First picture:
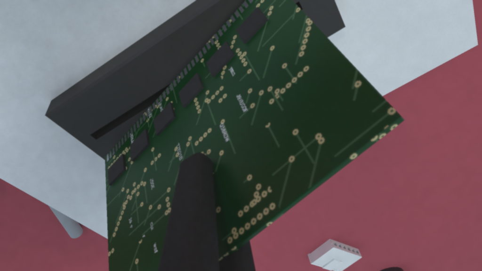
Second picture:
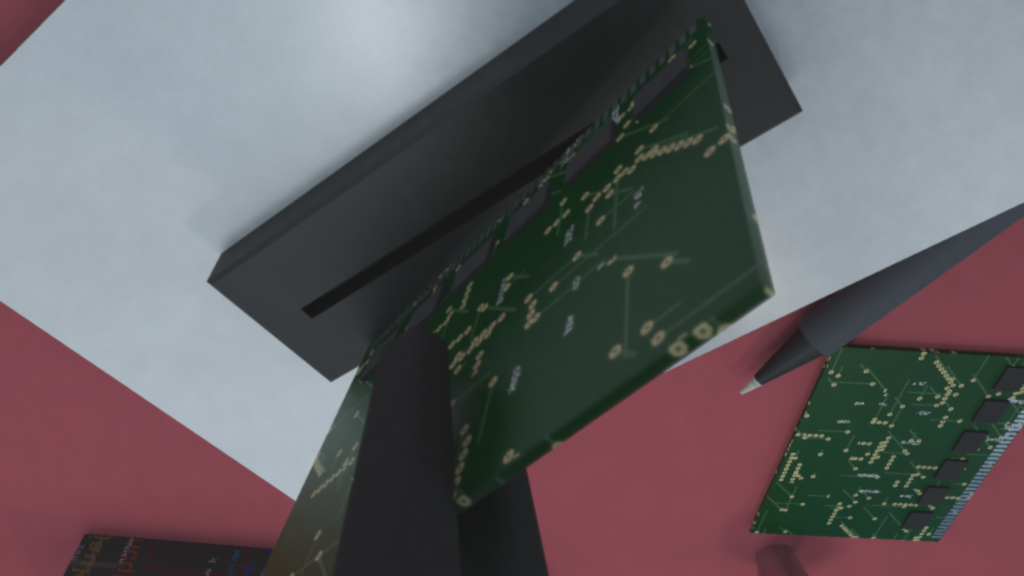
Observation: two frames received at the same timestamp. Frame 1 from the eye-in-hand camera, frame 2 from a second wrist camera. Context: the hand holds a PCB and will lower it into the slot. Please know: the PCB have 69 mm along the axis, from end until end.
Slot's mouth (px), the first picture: x=188, y=76
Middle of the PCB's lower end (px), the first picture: x=178, y=77
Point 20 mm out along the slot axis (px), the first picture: x=191, y=108
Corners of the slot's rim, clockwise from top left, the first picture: x=91, y=134, x=296, y=2, x=300, y=10, x=97, y=138
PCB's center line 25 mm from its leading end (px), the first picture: x=191, y=123
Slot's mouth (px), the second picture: x=488, y=198
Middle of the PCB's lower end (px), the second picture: x=509, y=212
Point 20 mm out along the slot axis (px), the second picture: x=484, y=265
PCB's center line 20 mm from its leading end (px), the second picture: x=490, y=275
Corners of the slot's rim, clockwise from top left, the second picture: x=303, y=307, x=714, y=44, x=723, y=61, x=314, y=317
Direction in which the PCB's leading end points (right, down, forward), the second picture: [0.14, -0.57, 0.81]
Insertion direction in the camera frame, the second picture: [0.01, -0.62, 0.78]
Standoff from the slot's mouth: 2.7 mm
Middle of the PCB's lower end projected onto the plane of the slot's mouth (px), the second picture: x=509, y=204
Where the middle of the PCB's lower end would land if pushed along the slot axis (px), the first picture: x=177, y=73
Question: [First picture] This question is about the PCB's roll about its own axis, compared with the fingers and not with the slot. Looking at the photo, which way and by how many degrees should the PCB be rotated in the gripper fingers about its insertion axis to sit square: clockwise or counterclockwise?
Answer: clockwise, 11°
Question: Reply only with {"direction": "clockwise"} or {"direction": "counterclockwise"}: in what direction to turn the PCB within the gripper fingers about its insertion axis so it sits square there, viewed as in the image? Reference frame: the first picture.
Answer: {"direction": "clockwise"}
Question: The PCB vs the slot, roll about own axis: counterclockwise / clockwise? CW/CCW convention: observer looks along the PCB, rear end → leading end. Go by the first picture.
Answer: Counterclockwise
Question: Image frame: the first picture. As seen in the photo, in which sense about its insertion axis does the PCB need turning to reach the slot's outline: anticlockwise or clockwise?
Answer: clockwise
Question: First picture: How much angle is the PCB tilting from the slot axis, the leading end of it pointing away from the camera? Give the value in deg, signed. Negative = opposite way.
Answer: -4
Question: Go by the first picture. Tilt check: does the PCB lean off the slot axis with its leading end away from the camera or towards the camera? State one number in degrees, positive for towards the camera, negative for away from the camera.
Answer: 4
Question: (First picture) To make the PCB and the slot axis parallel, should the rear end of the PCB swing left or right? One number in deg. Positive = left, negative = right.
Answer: 8
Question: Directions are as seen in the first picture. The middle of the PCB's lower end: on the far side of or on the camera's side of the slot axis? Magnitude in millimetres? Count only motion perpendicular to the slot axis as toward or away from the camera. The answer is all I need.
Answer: 1.4 mm to the camera's side
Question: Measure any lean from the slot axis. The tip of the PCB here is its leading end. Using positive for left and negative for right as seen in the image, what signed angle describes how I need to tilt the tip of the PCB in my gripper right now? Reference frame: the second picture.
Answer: 8°
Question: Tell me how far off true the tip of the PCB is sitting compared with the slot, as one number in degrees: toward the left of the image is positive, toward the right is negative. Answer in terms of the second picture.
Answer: -8°
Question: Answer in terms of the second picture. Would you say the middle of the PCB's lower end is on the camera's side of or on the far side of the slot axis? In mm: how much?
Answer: 1.0 mm to the far side
